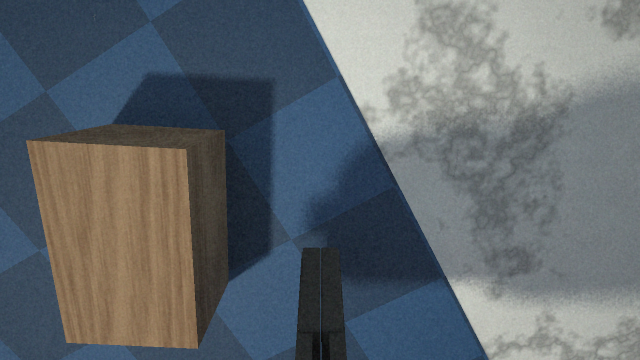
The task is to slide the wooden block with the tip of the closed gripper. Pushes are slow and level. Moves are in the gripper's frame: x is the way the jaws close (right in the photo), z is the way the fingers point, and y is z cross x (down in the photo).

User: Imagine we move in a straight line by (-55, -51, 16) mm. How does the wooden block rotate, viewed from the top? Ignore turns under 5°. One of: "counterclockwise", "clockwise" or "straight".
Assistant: counterclockwise
